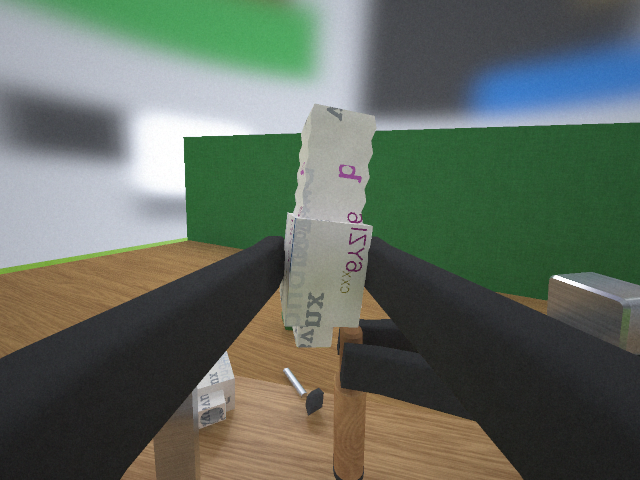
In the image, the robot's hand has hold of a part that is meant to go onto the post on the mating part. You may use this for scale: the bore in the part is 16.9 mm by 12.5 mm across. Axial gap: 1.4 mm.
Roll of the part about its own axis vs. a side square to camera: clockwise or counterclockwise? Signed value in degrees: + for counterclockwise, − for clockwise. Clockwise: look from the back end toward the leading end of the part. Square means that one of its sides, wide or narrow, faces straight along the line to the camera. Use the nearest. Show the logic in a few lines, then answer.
Across its leading end, its midline runs from (293, 335) to (326, 335)
Square to the camera, that would run from (293, 333) to (326, 337)
So it's rolled about 13° counterclockwise
Answer: +13

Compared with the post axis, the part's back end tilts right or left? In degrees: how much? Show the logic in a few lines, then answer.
Leading end at (310, 335)
50 mm back along its center line: (322, 232)
If it were straight, that would be at (309, 232)
The difference has a component of 12.8 px right
At about 2.22 px/mm, that's 12.8 / 2.22 = 5.8 mm
Its back end leans asin(5.8 / 50) = 7° that way, so its leading end points left
Answer: 7 deg right

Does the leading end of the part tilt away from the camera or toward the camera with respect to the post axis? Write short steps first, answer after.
If it were straight, the part would be seen about 59° from end-on
It's seen about 61° from end-on
Its back end leans 61 - 59 = 2° away from the camera, so its leading end points toward the camera
Answer: toward

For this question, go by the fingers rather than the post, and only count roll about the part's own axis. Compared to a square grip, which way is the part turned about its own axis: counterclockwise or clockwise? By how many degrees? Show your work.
Across its leading end, its midline runs from (293, 335) to (326, 335)
Square in the fingers, that would run from (293, 333) to (326, 337)
So it's rolled about 12° counterclockwise
Answer: 12 deg counterclockwise

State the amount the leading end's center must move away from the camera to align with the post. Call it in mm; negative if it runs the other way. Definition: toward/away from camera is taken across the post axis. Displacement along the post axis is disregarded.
+10.7

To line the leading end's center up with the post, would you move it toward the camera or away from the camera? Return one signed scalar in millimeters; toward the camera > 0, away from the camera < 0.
-10.7

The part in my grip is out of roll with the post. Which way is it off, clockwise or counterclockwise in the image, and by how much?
Counterclockwise, by 12°.

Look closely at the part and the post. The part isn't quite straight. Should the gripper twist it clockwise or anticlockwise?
clockwise
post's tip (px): (351, 328)
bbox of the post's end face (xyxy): [343, 322, 359, 334]
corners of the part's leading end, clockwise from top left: (291, 325), (322, 325), (331, 347), (296, 347)
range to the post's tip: 13.9 cm
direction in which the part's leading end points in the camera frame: [-0.12, 0.98, 0.13]
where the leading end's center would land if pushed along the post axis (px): (310, 338)
